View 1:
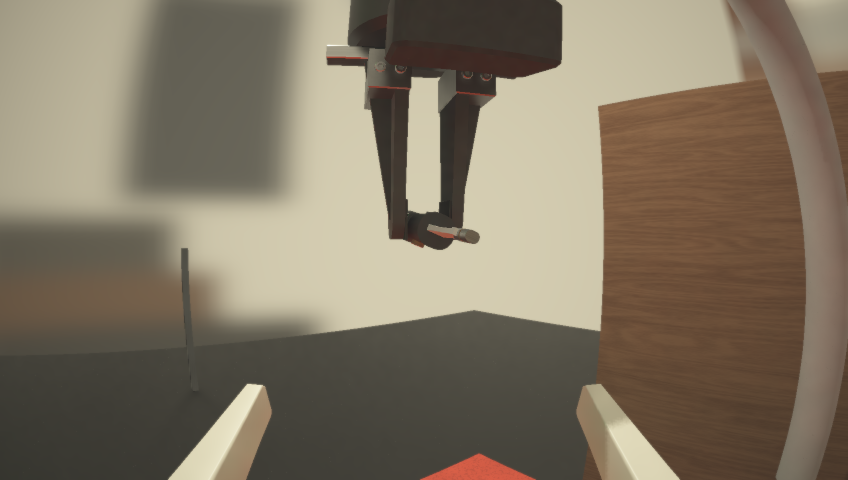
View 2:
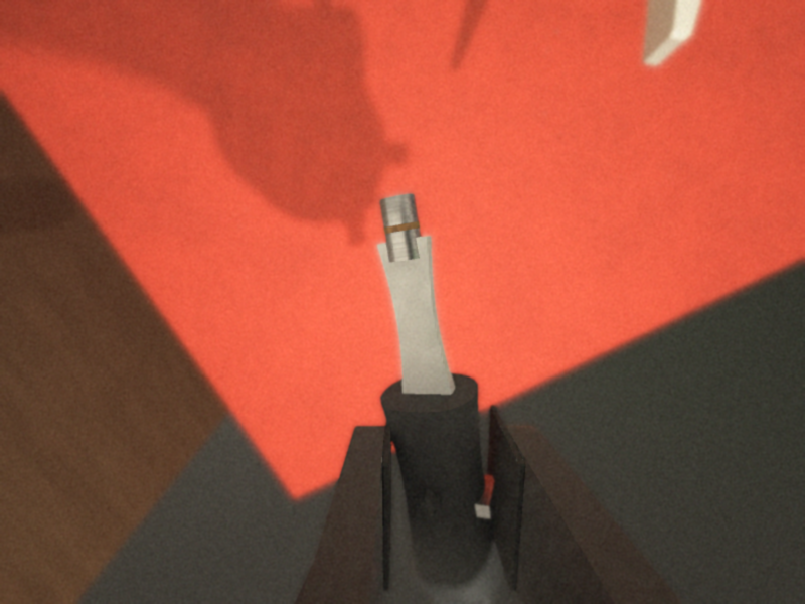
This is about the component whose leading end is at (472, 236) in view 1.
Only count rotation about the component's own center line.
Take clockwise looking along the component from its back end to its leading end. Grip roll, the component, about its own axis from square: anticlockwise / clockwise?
anticlockwise

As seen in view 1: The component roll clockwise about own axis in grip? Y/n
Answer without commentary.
yes

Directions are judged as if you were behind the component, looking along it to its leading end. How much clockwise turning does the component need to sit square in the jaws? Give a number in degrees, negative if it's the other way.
22

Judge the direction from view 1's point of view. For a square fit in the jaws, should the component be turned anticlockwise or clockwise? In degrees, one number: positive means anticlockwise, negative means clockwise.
22
